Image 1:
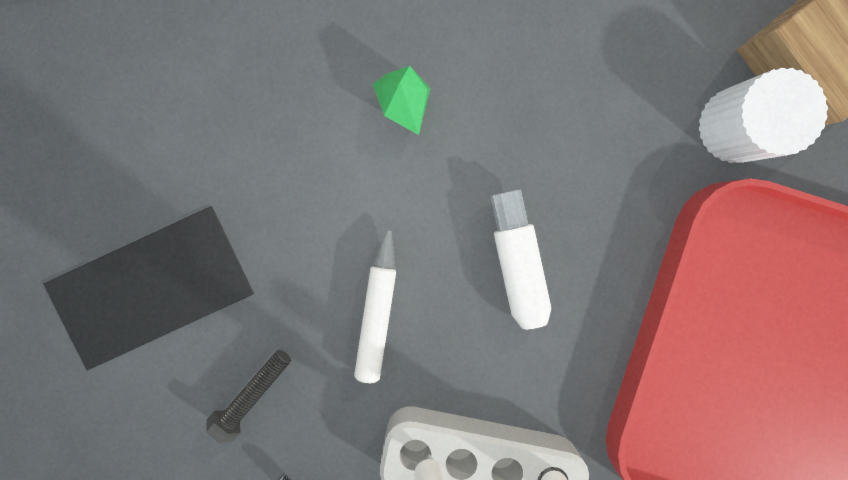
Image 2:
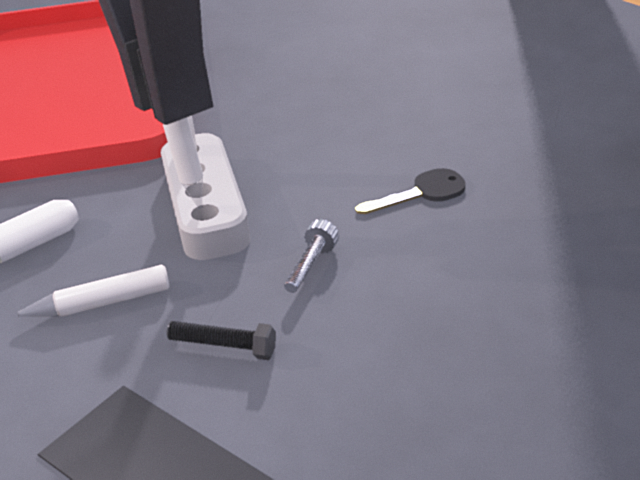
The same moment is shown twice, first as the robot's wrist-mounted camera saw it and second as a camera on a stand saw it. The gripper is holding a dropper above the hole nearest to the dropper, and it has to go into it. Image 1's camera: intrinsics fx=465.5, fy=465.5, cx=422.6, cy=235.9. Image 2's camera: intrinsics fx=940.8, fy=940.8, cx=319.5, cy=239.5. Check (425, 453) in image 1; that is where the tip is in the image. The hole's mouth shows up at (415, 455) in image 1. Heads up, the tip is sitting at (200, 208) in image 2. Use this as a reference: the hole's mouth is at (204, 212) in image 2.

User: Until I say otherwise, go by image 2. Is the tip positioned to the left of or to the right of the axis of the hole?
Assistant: left
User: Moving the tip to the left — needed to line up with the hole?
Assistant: no
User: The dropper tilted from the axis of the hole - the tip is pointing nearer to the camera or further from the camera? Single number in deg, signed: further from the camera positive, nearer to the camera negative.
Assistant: -2
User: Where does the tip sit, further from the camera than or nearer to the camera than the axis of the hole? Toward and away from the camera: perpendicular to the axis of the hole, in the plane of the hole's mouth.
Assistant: further
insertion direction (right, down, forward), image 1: [-0.01, -0.05, 1.00]
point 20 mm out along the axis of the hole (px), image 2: (197, 175)
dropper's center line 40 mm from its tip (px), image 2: (178, 131)
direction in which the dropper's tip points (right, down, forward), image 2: [0.16, 0.80, 0.58]
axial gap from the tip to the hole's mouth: 0.2 mm
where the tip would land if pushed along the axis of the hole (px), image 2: (200, 208)
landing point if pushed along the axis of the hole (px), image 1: (425, 453)
